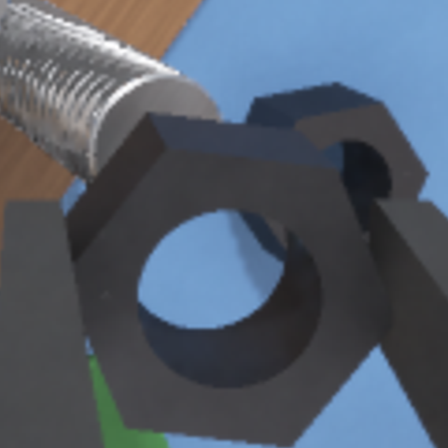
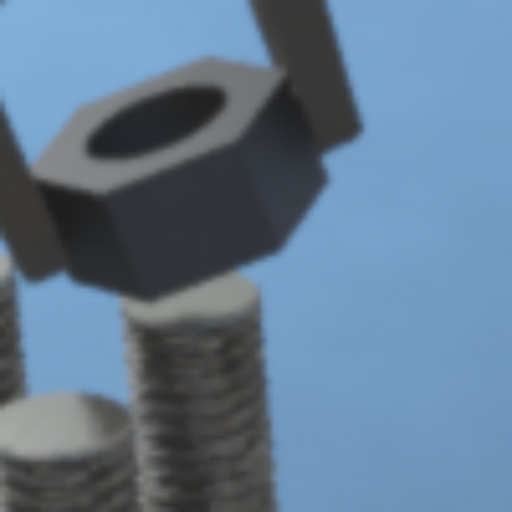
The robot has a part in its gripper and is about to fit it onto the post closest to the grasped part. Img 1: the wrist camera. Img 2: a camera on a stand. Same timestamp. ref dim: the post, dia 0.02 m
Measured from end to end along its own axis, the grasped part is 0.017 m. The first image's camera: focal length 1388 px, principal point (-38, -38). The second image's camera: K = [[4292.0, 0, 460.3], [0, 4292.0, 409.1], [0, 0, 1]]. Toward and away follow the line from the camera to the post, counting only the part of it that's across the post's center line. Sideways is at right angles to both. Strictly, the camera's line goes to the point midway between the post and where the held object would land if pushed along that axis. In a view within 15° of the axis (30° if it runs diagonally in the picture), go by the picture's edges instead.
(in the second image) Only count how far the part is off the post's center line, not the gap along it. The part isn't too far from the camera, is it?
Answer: No, it isn't.

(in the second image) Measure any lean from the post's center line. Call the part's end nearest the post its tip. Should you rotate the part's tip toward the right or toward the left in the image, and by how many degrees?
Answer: Toward the left, 16°

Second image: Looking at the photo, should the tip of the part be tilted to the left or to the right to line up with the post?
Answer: To the left.

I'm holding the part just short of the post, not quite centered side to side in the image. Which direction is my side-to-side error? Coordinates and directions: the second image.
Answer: Rightward.
